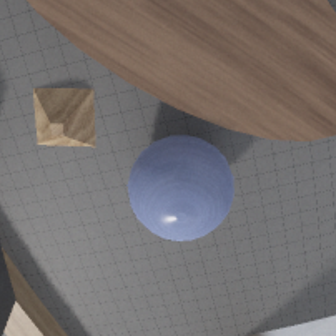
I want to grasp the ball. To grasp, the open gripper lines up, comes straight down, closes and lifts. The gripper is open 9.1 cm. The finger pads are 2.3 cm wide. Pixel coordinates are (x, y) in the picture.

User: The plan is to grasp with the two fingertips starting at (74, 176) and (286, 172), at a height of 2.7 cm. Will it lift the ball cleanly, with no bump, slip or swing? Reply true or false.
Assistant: true
